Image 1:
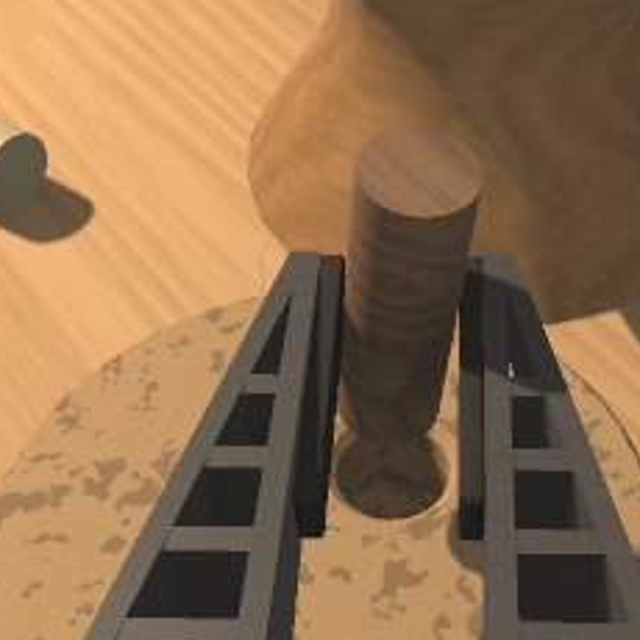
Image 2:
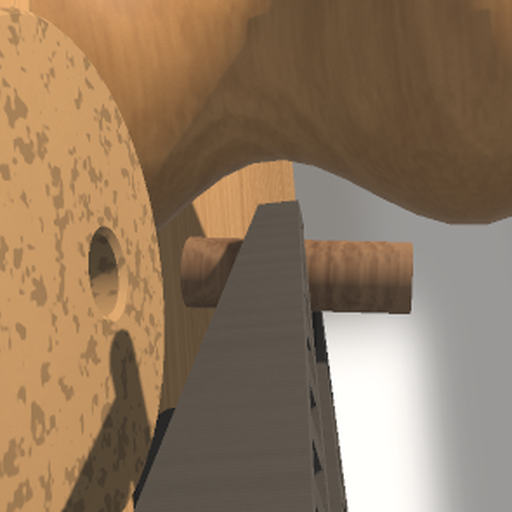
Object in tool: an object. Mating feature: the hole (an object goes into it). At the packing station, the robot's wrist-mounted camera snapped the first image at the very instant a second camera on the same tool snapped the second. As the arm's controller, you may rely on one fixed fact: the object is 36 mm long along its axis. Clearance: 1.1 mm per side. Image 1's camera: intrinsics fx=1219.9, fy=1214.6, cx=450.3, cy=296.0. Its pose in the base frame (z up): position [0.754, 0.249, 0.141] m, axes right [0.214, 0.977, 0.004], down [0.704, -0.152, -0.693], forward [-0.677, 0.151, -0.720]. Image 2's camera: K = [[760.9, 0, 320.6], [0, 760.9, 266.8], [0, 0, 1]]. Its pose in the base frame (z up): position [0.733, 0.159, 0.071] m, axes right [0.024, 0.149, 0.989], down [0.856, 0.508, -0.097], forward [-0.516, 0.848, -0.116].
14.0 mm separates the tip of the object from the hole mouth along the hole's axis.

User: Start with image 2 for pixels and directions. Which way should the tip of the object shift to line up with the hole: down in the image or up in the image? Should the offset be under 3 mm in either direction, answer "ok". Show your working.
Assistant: Tip at x=189, y=272, hole at x=109, y=274
Gap along the axis ≈ 14.0 mm
Pushed straight in, it lands at x=107, y=280
Its miss has a component of 6.2 px down in the image
Scale that way ≈ 6.06 px/mm
Offset = 6.2 / 6.06 = 1.0 mm
=> ok

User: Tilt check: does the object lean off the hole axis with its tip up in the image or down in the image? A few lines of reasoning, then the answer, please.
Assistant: Tip at x=189, y=272
30 mm back along its center line: x=375, y=277
If it were straight, that would be at x=374, y=253
The difference has a component of 23.5 px down in the image
At about 6.32 px/mm, that's 23.5 / 6.32 = 3.7 mm
Its tail end leans asin(3.7 / 30) = 7° that way, so its tip points up in the image
=> up

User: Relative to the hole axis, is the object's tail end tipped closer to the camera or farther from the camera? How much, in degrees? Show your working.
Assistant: If it were straight, the object would be seen about 74° from end-on
It's seen about 76° from end-on
Its tail end leans 76 - 74 = 2° farther from the camera, so its tip points closer to the camera
=> farther, 2°
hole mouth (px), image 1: x=392, y=466
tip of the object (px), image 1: x=388, y=402
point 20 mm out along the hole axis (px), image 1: x=387, y=356
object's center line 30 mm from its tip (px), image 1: x=413, y=214
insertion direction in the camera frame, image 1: [0.00, 0.69, 0.72]
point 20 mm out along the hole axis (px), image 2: x=226, y=262
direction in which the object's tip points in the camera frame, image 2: [-1.00, -0.03, 0.08]
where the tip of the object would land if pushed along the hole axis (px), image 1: x=392, y=476
